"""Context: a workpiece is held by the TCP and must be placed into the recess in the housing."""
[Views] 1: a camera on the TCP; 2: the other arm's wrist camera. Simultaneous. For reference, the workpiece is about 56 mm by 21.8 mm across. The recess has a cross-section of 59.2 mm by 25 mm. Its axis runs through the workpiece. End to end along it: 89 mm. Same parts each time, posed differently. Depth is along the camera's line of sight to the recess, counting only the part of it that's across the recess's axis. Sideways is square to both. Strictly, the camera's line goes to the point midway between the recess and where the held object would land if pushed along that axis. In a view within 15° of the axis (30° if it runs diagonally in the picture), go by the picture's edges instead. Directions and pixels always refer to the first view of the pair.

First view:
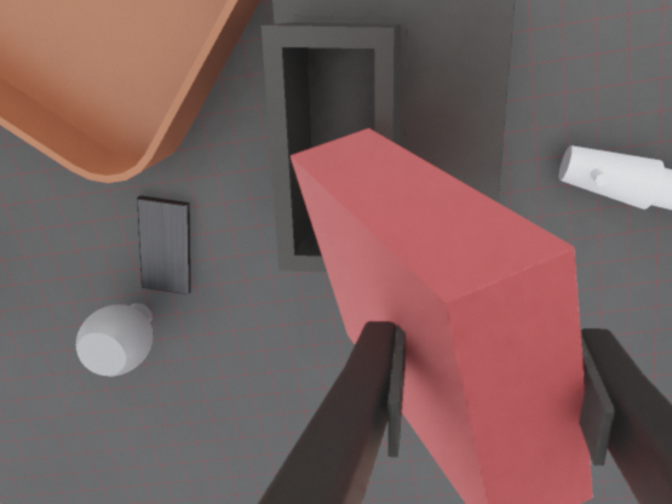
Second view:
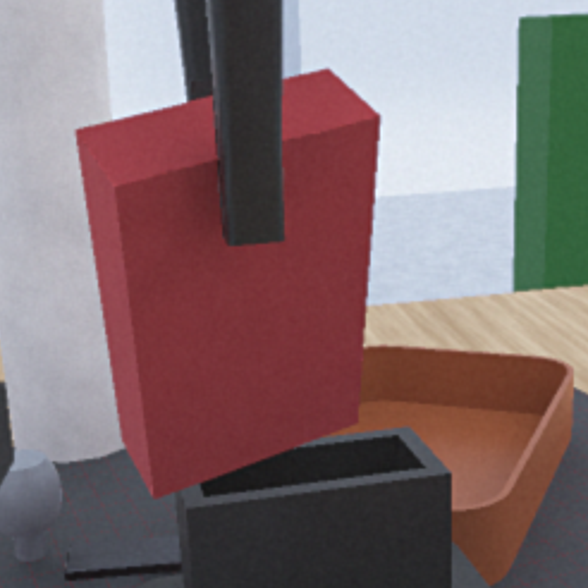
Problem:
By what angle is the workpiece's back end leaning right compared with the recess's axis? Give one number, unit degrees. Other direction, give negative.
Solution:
24

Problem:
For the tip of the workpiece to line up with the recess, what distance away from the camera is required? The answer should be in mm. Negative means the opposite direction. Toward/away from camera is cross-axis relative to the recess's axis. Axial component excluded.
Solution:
-13

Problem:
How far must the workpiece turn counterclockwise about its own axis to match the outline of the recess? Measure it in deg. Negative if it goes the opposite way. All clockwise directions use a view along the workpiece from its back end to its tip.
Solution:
-15

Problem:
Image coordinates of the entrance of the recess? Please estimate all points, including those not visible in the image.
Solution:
(331, 159)

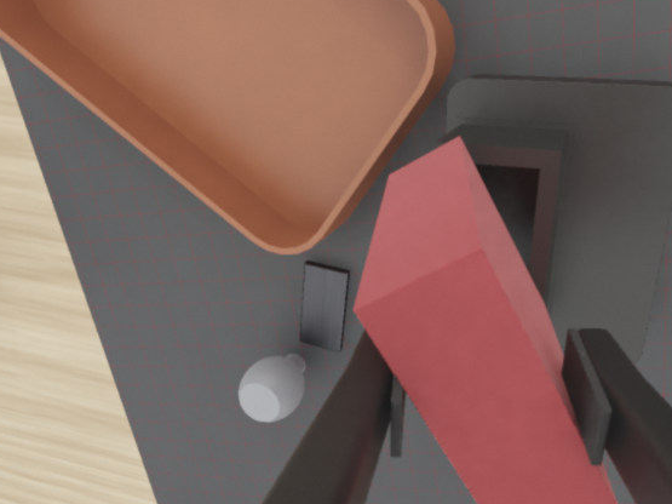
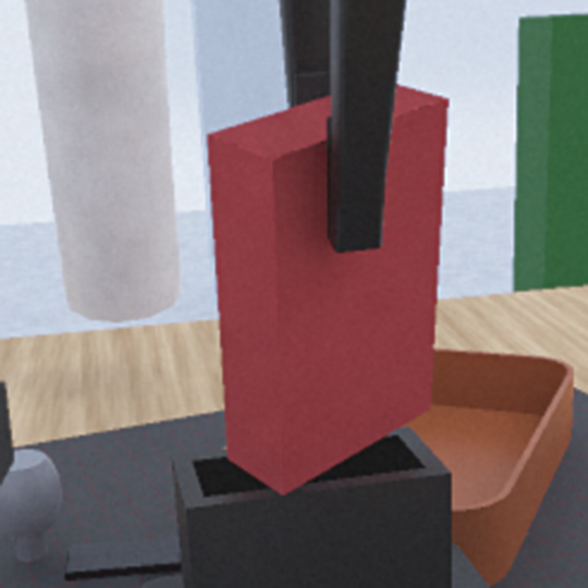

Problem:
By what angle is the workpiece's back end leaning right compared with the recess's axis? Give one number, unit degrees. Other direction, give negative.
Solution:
13

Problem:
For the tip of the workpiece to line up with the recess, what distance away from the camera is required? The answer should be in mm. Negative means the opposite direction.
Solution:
6

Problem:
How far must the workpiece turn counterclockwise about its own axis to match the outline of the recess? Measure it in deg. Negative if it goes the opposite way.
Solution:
-30

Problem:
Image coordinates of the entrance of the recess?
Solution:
(487, 265)

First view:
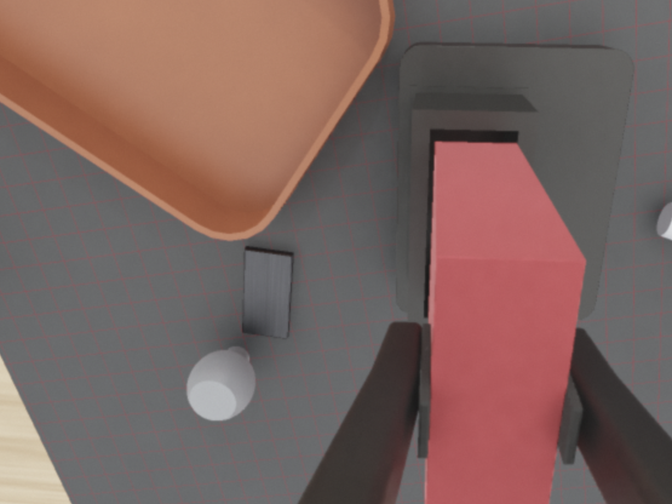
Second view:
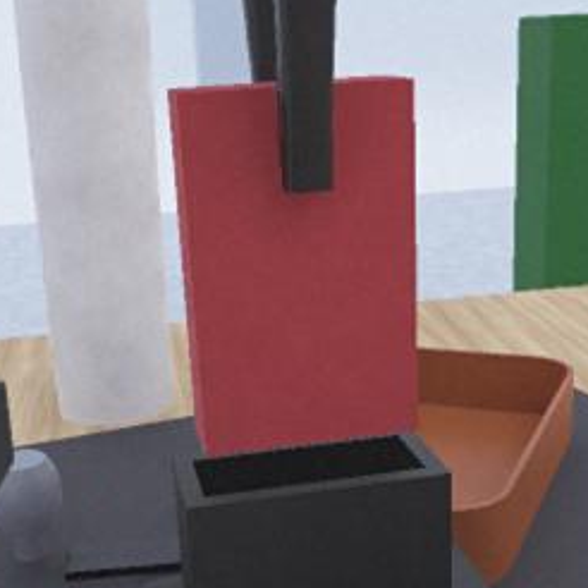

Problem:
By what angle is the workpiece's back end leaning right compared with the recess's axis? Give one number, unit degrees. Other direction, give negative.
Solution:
0

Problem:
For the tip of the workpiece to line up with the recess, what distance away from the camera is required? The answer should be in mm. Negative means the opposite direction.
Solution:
0

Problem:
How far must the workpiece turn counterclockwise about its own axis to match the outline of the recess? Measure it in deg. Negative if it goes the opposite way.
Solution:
0

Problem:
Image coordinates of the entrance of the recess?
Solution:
(467, 231)

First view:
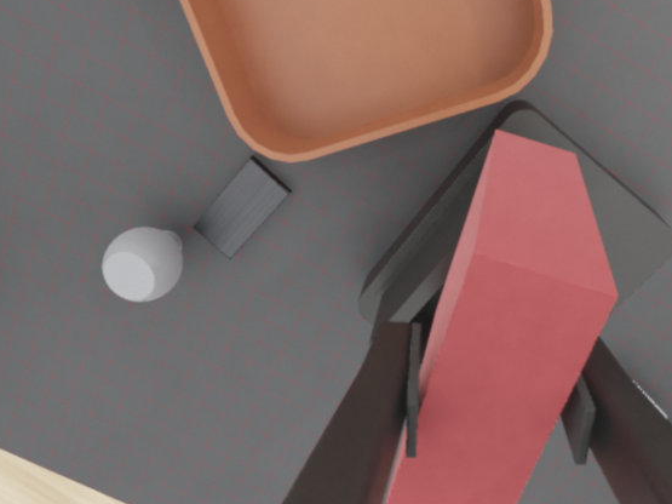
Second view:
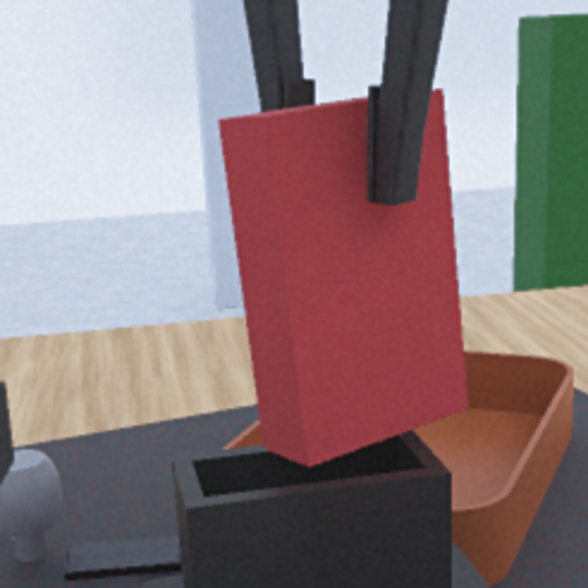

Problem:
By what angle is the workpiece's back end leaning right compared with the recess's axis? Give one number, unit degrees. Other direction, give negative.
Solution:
-5

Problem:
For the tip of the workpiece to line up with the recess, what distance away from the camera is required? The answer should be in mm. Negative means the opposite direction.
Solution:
21

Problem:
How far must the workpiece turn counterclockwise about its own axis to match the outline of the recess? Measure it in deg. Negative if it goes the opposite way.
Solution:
-22

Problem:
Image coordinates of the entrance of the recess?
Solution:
(480, 300)
